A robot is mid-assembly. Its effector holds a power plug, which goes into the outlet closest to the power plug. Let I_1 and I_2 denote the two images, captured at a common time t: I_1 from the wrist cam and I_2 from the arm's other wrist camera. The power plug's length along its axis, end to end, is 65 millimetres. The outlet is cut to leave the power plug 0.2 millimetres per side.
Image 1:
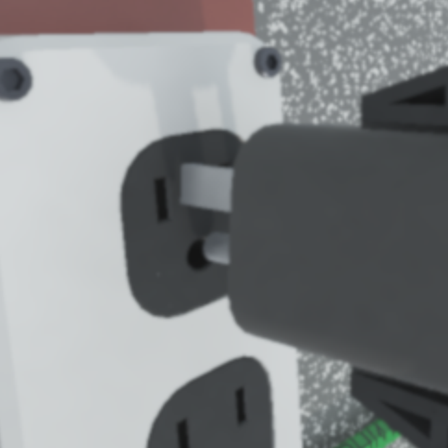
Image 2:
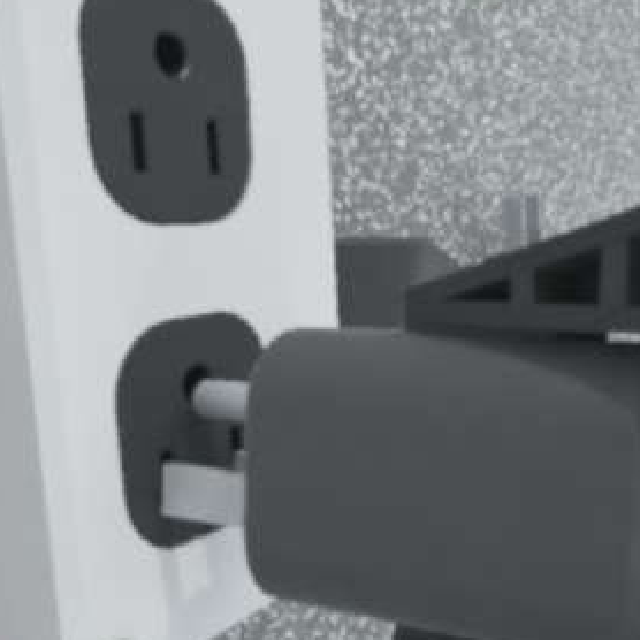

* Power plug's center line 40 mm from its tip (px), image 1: [410, 244]
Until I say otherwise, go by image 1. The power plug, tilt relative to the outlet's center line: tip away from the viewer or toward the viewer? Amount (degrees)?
0 degrees
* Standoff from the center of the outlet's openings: 1.8 mm
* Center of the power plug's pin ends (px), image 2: [202, 442]
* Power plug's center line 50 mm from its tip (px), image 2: [555, 484]
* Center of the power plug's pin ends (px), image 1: [214, 211]
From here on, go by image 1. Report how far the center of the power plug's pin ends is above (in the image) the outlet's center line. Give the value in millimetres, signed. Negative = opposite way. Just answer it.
2.1
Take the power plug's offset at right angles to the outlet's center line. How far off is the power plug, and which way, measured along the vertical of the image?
2.1 mm toward the top
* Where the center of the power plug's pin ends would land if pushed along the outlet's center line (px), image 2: [192, 441]
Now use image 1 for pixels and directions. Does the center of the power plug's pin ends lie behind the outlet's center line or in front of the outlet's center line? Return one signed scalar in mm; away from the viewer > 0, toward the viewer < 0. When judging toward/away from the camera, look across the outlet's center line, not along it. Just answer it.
1.3
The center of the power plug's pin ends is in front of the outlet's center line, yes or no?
No
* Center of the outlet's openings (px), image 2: [202, 426]
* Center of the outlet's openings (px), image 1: [198, 221]
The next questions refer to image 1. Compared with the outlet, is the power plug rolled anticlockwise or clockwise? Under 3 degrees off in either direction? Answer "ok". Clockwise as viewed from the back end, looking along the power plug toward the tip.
Clockwise
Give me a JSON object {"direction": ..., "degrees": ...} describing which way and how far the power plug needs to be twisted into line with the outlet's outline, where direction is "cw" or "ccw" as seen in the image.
{"direction": "ccw", "degrees": 8}
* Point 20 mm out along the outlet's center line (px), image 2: [325, 440]
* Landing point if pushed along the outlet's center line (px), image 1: [207, 210]
